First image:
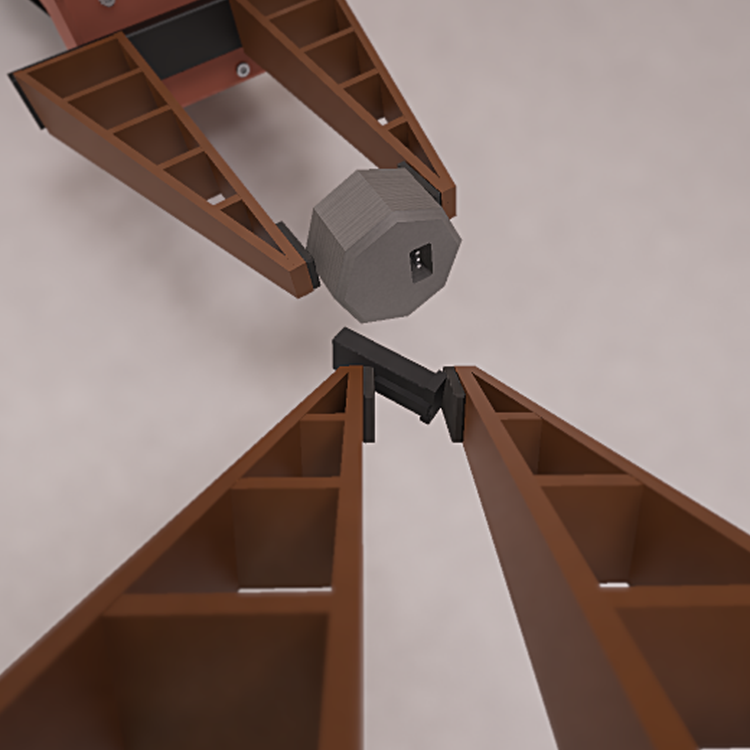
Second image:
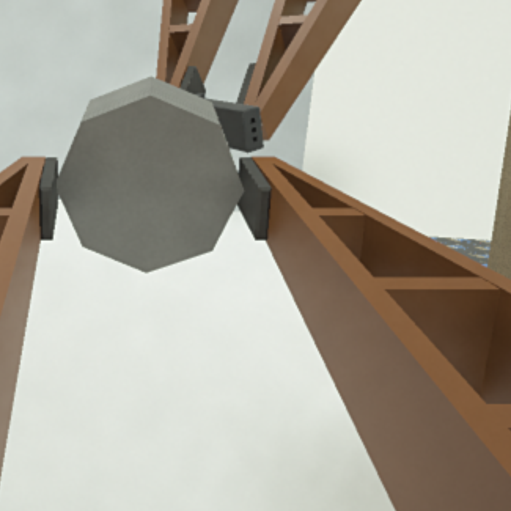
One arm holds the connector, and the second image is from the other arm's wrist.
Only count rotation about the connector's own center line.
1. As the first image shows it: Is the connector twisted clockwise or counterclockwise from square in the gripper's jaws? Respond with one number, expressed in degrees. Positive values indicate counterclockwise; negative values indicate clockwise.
-3
